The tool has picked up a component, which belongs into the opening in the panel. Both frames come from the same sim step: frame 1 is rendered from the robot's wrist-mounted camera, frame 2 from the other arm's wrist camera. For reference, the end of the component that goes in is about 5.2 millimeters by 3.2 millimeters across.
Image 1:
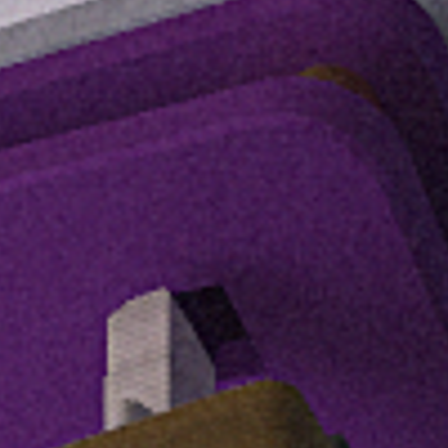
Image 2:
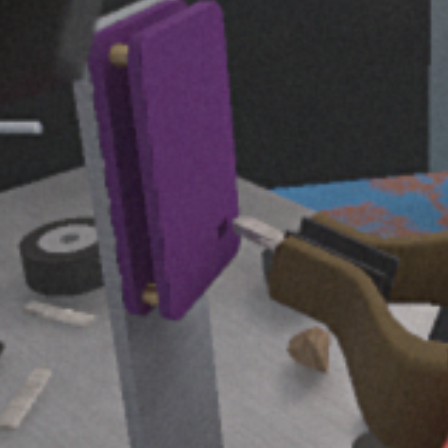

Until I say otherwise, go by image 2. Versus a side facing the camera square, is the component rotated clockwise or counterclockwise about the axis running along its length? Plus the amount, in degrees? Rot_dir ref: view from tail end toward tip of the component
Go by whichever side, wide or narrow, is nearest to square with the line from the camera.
Can't tell exactly from this view: somewhere between 26 degrees counterclockwise and 93 degrees counterclockwise. A closer look or another angle would help.
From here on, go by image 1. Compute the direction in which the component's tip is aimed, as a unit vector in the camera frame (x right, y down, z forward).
[-0.02, -0.80, 0.61]
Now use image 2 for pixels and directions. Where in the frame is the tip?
[235, 222]
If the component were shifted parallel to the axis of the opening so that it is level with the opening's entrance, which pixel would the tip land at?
[227, 221]
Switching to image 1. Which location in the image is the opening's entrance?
[212, 335]
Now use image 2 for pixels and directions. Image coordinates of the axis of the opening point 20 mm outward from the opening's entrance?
[293, 236]
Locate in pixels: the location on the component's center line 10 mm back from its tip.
[268, 237]
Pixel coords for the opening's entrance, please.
[222, 228]
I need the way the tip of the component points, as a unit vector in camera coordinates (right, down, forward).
[-0.89, -0.38, 0.25]
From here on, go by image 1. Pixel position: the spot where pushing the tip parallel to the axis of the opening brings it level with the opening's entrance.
[176, 287]
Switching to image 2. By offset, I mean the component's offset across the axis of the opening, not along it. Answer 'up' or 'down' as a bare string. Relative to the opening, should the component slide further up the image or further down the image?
down
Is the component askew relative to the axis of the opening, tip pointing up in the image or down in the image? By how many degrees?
17 degrees up
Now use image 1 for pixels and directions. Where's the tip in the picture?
[162, 317]
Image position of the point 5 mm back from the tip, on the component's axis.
[162, 388]
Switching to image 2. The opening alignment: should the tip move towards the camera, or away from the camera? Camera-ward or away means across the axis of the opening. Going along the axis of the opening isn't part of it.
towards
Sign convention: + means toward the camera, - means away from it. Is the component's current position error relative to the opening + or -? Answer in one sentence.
The error is -.
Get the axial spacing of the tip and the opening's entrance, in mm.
2.4
